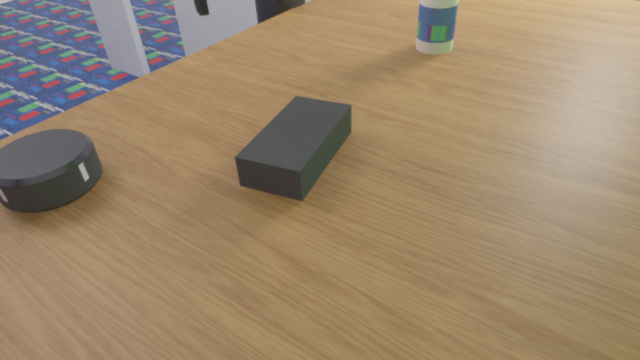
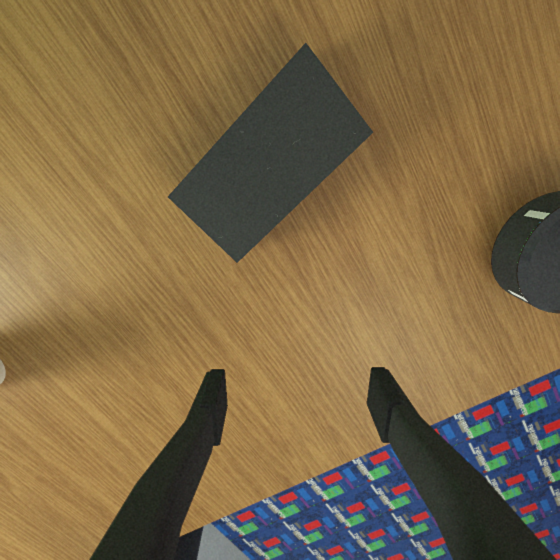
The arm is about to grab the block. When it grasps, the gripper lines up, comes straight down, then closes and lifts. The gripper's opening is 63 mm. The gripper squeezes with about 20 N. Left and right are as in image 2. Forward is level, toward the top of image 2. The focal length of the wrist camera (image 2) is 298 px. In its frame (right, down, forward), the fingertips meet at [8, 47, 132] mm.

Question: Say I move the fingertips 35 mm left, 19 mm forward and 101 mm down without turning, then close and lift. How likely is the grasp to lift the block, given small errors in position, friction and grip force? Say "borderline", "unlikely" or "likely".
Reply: unlikely

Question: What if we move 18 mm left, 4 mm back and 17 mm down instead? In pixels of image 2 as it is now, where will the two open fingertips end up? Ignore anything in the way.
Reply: [195, 371] and [321, 370]

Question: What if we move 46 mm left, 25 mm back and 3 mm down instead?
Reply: [133, 428] and [265, 425]

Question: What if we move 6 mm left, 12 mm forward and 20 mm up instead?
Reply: [198, 399] and [370, 396]
